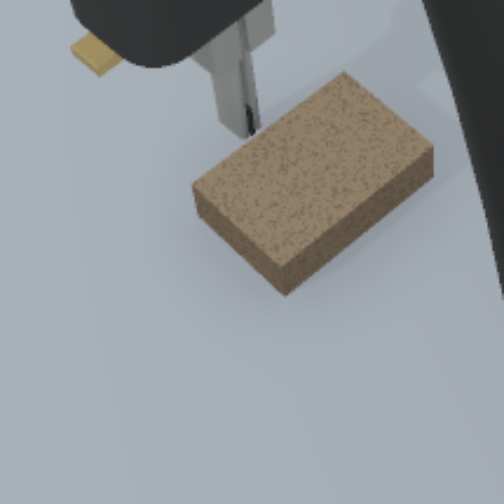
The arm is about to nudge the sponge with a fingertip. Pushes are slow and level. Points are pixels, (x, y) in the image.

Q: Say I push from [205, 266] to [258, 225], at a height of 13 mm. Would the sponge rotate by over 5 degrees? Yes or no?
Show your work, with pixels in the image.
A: In the image, it goes mostly right.
The center of mass is at [315, 180].
The push's line passes through the center of mass.
Pushing right, through the center of mass, slides it with almost no turn.
Answer: No
